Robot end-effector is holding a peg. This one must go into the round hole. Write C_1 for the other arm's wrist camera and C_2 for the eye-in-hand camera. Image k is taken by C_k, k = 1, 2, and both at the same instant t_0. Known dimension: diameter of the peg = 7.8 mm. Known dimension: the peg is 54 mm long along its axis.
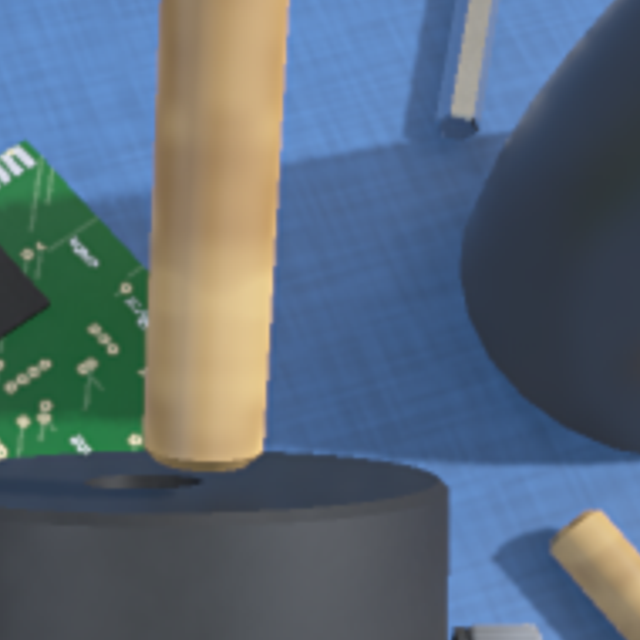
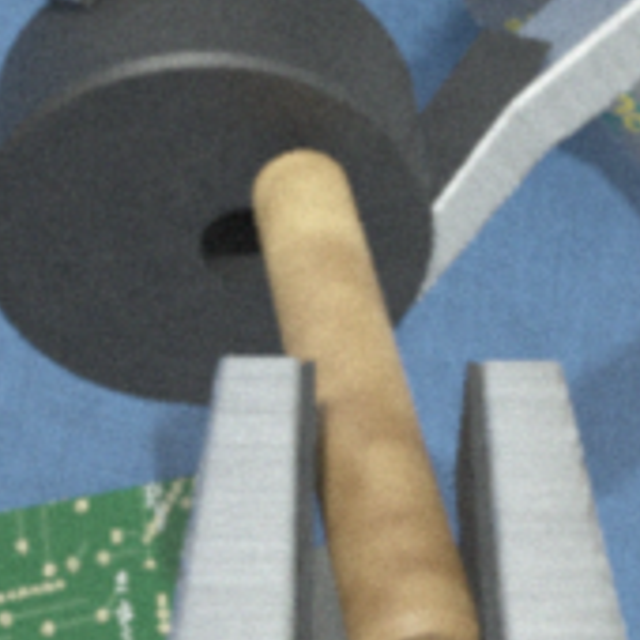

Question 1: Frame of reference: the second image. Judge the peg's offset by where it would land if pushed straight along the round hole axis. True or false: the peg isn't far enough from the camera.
True
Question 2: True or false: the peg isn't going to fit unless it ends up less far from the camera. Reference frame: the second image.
False
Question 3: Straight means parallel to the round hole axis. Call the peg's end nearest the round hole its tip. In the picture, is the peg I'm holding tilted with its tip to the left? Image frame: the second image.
Yes
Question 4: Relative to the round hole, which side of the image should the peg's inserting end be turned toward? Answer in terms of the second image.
Right
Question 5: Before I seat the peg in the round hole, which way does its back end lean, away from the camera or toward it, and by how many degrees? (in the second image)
Toward the camera, by 7 degrees.
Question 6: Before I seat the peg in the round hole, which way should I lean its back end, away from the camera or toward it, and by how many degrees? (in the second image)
Away from the camera, by 7 degrees.
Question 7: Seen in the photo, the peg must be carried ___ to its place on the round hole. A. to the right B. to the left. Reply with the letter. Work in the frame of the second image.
B
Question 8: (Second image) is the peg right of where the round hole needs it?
yes
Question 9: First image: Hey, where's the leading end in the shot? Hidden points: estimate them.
[202, 459]
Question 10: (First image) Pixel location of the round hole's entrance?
[143, 481]
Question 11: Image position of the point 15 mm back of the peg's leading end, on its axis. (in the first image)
[213, 227]
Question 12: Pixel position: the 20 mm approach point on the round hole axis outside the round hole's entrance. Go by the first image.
[141, 192]
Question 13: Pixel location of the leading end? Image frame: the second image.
[299, 188]
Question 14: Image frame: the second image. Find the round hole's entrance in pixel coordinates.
[248, 245]
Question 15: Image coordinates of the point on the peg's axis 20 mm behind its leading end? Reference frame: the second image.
[335, 328]
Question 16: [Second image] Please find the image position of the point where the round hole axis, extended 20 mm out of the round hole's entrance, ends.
[253, 412]
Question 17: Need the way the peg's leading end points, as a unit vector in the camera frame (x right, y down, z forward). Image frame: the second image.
[-0.17, -0.51, 0.84]
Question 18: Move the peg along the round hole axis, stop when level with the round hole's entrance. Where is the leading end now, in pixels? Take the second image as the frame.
[298, 170]
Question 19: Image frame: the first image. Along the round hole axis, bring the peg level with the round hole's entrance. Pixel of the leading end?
[202, 496]
